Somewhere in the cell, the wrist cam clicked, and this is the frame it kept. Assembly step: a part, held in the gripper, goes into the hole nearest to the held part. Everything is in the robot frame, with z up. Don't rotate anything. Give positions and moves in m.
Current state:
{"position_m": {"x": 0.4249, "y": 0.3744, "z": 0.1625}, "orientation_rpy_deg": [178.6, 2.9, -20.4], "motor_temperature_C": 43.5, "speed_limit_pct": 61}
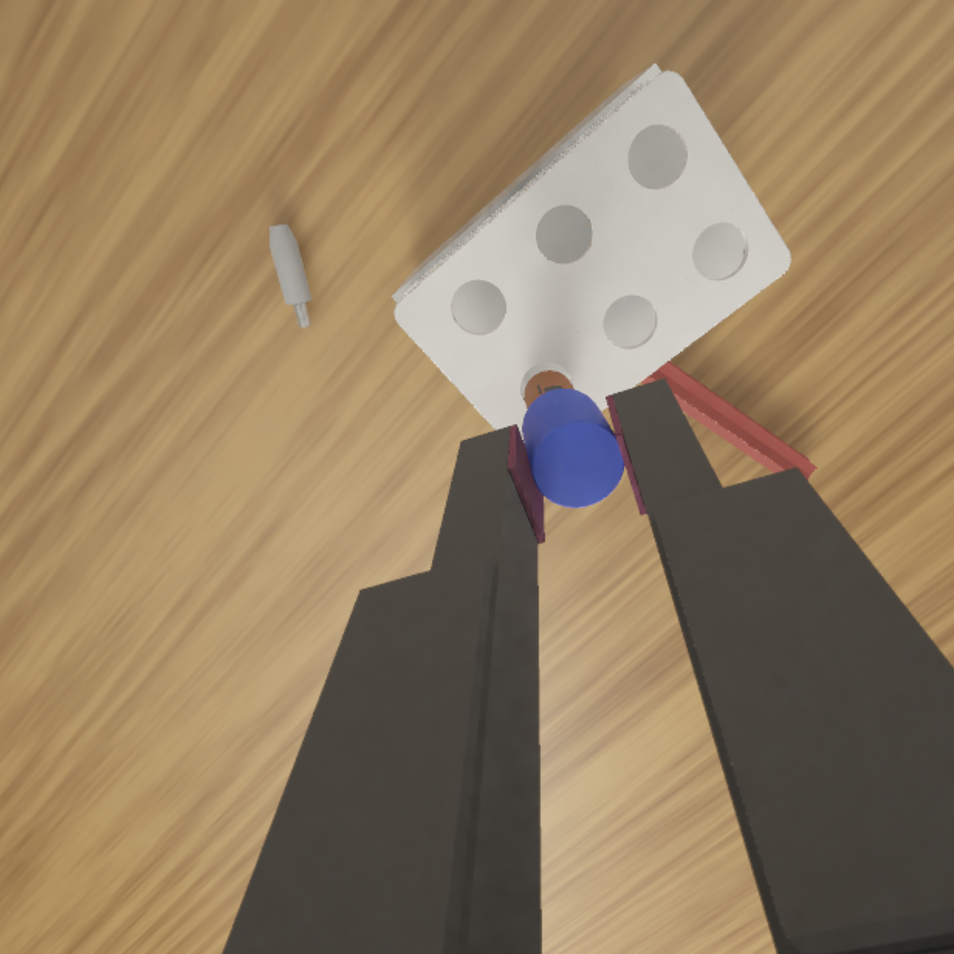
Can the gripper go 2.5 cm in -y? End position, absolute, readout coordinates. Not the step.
{"x": 0.4249, "y": 0.3494, "z": 0.1625}
